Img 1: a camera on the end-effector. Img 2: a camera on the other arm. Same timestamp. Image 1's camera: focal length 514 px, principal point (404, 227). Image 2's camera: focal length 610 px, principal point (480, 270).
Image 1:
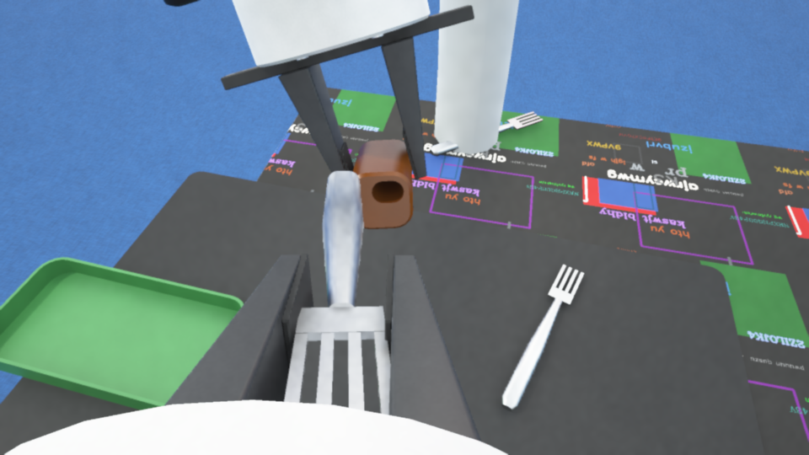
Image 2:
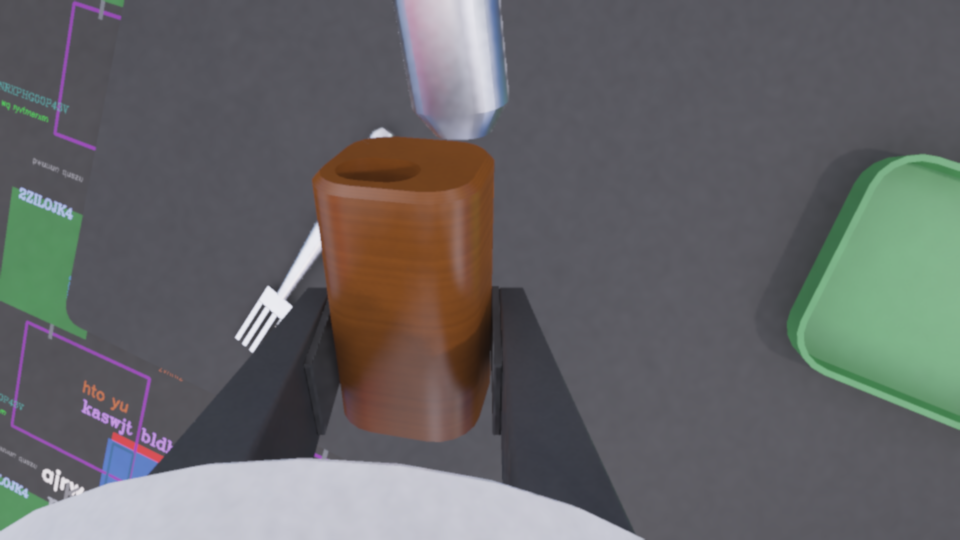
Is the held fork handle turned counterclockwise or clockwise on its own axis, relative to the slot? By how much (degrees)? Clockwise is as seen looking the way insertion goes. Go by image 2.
Clockwise, 6°
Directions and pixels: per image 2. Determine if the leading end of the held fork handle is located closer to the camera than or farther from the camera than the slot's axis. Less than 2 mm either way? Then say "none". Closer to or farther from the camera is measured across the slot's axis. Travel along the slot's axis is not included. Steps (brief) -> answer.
Image 2: leading end at (464, 131), slot at (377, 169)
Image 1: leading end at (343, 179), slot at (387, 192)
Let g be the gap along the axis, d the offset away from image 2's camera, and s the offset to the right in image 2
s ≈ 13.1 mm
In image 2 it looks 4.4 mm out along the axis: 0.94 g + 0.35 d - 0.02 s = 4.4
In image 1 it looks -3.6 mm out along the axis: 0.38 g + 0.83 d + 0.41 s = -3.6
Solving: g = 10.8 mm, d = -15.8 mm
So: Closer
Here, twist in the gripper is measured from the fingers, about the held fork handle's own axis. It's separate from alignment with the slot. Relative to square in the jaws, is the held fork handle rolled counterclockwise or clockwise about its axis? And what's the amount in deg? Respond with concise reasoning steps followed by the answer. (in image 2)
Across its leading end, its midline runs from (437, 131) to (491, 131)
Square in the fingers, that would run from (437, 131) to (492, 131)
So it's rolled about 2° clockwise
So: Clockwise, 2°
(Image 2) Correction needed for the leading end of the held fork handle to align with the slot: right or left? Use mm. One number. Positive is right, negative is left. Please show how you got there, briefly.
Leading end at (464, 131), slot at (377, 169)
Gap along the axis ≈ 11.0 mm
Pushed straight in, it lands at (464, 205)
Its miss has a component of 84.5 px right
Scale that way ≈ 6.45 px/mm
Offset = 84.5 / 6.45 = 13.1 mm
So: -13.1
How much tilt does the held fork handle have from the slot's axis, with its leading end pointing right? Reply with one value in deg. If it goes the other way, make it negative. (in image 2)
7
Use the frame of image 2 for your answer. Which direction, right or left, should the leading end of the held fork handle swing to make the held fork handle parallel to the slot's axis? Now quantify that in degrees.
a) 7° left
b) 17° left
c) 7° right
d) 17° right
a
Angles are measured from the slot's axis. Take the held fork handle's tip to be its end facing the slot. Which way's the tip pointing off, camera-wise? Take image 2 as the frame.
Away from the camera.
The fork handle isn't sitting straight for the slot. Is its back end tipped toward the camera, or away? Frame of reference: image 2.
Toward
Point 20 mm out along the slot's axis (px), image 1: (386, 210)
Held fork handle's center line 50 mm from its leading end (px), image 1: (343, 221)
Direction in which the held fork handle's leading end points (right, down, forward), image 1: [-0.11, -0.36, 0.93]
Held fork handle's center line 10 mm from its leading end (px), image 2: (453, 56)
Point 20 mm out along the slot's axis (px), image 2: (367, 42)
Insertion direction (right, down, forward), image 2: [-0.01, 0.87, 0.50]
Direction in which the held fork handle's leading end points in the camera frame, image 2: [0.12, 0.83, 0.54]
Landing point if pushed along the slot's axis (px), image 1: (346, 170)
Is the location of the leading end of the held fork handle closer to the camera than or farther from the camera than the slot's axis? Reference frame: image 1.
Closer
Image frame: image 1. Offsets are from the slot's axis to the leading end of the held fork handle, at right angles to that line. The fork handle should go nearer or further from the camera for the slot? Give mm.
Further, 6.2 mm.
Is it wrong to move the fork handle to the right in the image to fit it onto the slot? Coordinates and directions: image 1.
No
